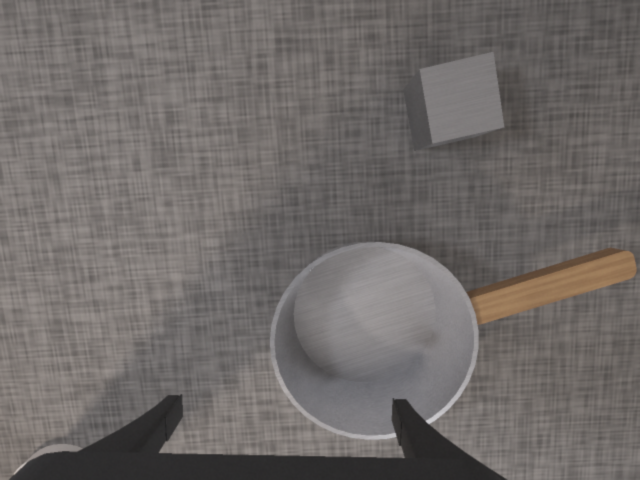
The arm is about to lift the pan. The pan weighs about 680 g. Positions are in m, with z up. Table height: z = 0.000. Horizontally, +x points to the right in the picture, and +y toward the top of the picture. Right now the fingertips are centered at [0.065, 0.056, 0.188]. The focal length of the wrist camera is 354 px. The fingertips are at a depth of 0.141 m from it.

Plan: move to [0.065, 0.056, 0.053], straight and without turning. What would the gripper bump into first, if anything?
Nothing
